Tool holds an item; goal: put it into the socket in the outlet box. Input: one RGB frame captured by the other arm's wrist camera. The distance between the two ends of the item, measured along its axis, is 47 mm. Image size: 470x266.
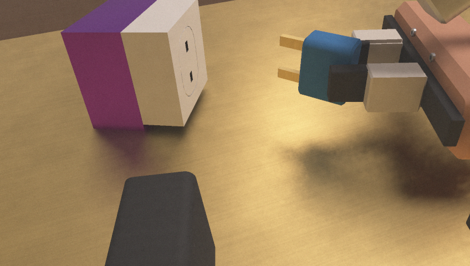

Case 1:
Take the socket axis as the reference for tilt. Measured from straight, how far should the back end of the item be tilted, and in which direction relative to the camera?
17.4°, away from the camera
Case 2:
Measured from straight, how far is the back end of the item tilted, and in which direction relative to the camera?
17.4°, toward the camera
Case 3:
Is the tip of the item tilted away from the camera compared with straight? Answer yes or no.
yes
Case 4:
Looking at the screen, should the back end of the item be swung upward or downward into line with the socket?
upward
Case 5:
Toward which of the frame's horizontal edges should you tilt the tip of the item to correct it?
Toward the bottom edge
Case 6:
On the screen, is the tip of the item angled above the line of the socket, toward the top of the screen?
Yes
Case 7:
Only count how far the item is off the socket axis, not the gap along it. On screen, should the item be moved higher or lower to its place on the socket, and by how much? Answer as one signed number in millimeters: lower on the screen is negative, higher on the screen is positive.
-4.5 mm
